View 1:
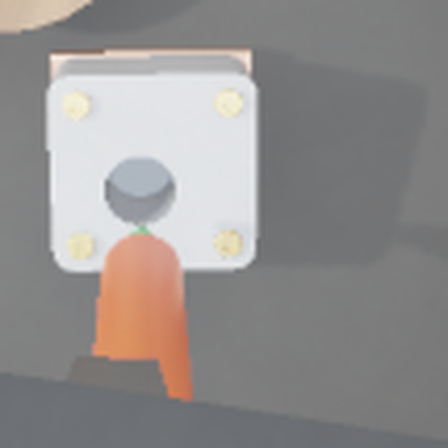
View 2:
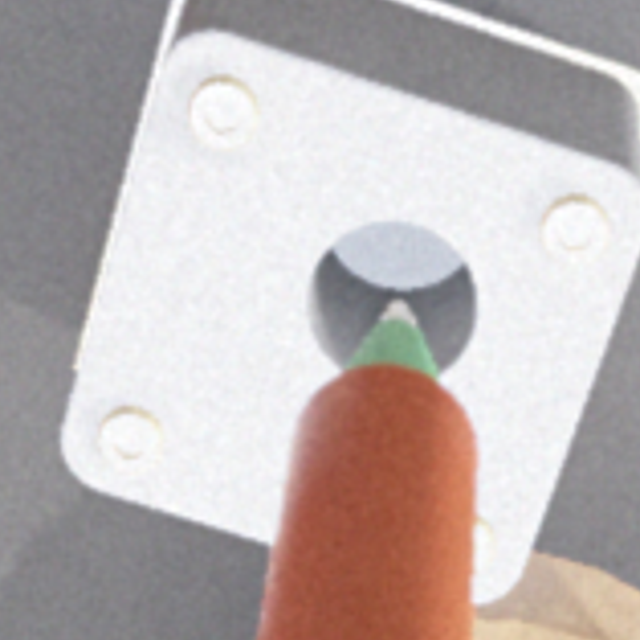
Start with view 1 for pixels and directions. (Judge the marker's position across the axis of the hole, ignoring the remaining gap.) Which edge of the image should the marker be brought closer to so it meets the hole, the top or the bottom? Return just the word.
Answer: top

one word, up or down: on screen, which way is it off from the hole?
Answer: down

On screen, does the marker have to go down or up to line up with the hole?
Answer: Up
